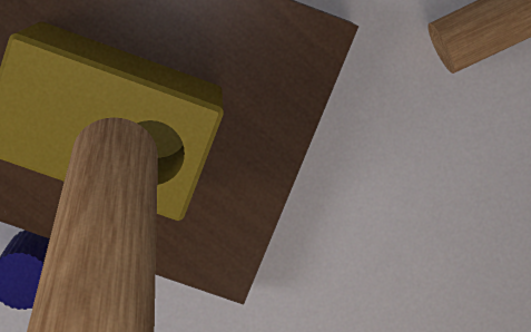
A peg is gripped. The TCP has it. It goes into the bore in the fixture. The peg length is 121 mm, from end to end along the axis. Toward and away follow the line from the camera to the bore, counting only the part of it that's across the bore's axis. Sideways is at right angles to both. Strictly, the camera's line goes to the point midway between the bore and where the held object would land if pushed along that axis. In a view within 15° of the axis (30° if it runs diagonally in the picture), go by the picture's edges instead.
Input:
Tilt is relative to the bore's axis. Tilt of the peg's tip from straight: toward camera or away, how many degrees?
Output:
Toward, 9°

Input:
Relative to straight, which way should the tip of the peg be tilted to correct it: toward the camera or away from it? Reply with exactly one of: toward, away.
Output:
away

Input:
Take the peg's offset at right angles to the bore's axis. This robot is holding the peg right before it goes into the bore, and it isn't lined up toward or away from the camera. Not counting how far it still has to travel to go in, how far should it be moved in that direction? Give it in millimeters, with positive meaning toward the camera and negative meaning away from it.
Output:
-16.1 mm

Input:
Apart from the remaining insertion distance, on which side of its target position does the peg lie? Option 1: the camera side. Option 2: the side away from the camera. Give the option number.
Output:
1

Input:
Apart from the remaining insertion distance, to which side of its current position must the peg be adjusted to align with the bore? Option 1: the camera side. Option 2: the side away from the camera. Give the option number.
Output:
2

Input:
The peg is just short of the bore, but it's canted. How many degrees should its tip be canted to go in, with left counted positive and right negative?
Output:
-7°

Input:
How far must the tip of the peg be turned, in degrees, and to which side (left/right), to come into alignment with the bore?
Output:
7 degrees, right

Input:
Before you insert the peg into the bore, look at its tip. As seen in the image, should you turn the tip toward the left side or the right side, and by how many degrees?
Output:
The right side, 7 degrees

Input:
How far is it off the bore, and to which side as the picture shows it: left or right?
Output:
10.7 mm to the left

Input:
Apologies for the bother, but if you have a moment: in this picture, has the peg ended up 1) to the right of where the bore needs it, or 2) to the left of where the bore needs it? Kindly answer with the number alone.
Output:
2

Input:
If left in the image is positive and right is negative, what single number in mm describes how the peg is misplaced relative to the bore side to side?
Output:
+10.7 mm
